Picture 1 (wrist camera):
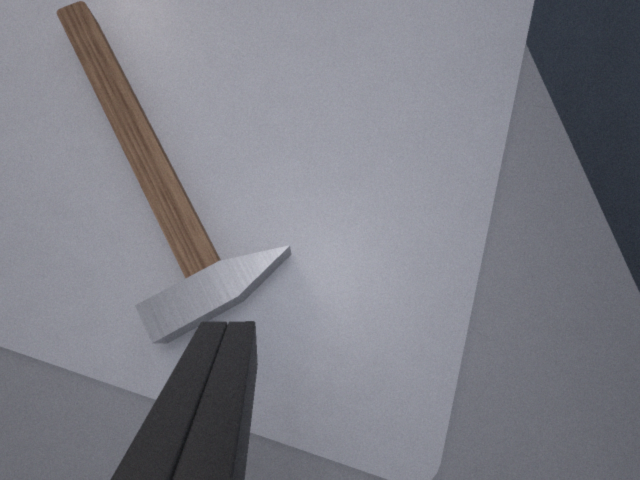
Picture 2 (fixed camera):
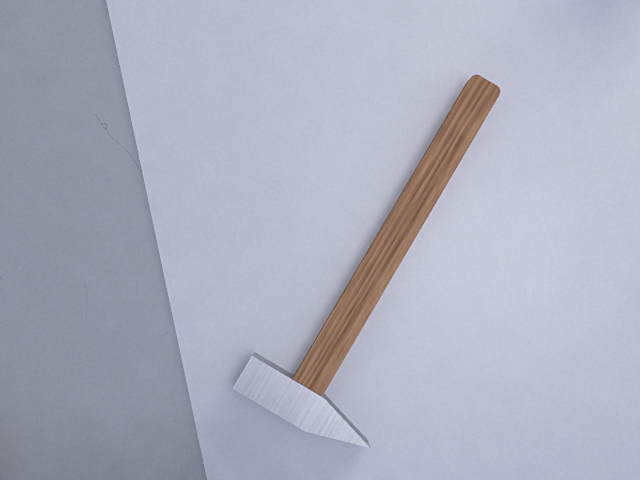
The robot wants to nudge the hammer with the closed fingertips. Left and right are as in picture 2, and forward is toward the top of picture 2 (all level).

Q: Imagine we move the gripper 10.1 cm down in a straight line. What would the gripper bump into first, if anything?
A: Nothing
